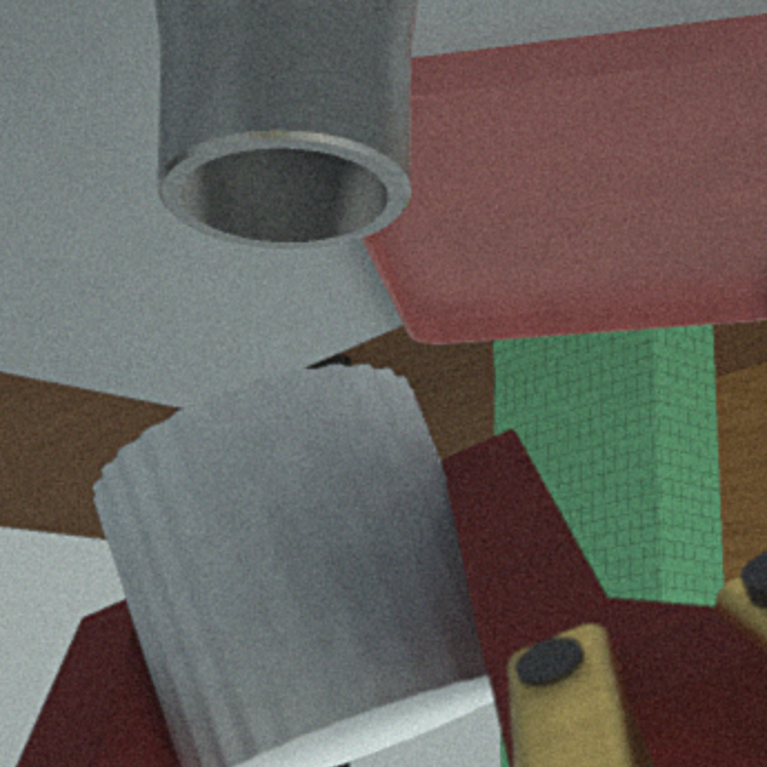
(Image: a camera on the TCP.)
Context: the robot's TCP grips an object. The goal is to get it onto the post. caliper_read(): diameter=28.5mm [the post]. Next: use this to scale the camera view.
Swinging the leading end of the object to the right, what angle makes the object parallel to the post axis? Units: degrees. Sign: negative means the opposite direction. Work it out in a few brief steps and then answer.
Leading end at x=255, y=451
30 mm back along its center line: x=356, y=726
If it were straight, that would be at x=251, y=746
The difference has a component of 103.0 px to the right
At about 10.23 px/mm, that's 103.0 / 10.23 = 10.1 mm
Its tail end leans asin(10.1 / 30) = 20° that way, so its leading end points to the left
Answer: 20
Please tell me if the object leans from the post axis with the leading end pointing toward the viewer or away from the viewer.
Away
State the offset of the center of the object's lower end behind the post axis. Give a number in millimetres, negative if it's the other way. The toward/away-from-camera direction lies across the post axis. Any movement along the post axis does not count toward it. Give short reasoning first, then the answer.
Leading end at x=255, y=451, post at x=284, y=199
Gap along the axis ≈ 31.2 mm
Pushed straight on, it lands at x=259, y=163
Its miss has a component of 34.5 px toward the viewer
Scale that way ≈ 4.26 px/mm
Offset = 34.5 / 4.26 = 8.1 mm
Answer: -8.1
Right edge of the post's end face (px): x=405, y=202
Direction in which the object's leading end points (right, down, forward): [-0.34, -0.91, 0.23]
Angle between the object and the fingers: 51°
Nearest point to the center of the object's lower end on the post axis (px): x=281, y=470
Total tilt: 21°
